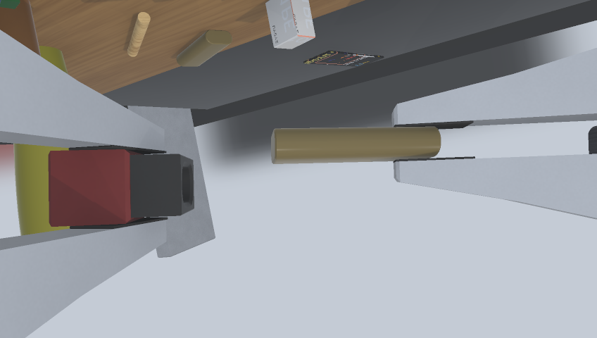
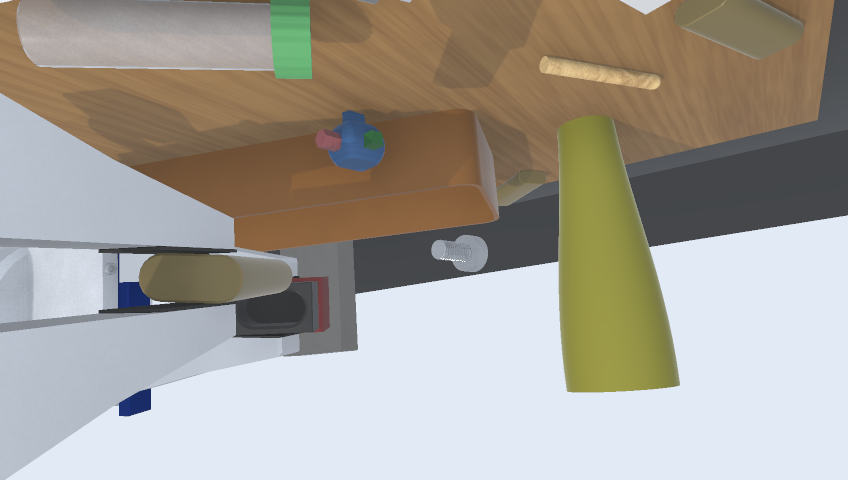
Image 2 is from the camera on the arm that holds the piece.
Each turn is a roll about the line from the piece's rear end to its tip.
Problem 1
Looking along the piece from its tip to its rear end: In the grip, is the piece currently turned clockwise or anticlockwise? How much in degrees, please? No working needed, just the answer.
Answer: anticlockwise, 3.8 deg
